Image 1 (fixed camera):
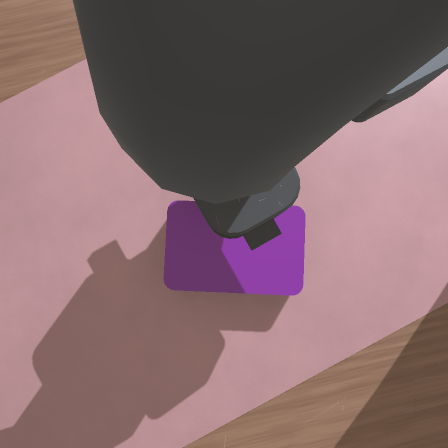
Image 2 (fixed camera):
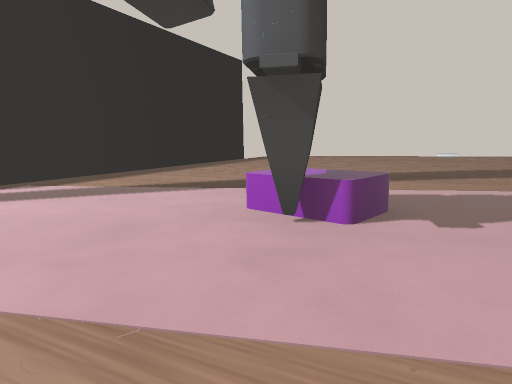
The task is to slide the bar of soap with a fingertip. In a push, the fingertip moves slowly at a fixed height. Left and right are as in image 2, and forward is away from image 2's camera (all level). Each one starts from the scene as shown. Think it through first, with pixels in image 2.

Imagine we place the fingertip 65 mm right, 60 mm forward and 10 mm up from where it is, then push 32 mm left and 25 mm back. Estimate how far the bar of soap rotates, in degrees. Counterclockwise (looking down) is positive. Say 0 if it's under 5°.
Center of mass: [314, 190]
Path: [367, 183] to [332, 188]
Looking along the push, its line passes 10 mm left of the center of mass.
Pushing on the left turns it clockwise.
Answer: -15

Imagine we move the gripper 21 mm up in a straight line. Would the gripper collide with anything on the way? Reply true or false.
Path of the gripper's tip: [289, 214] to [289, 178]
Height above the table: 4 mm to 26 mm
Nothing is in the way.
Answer: false
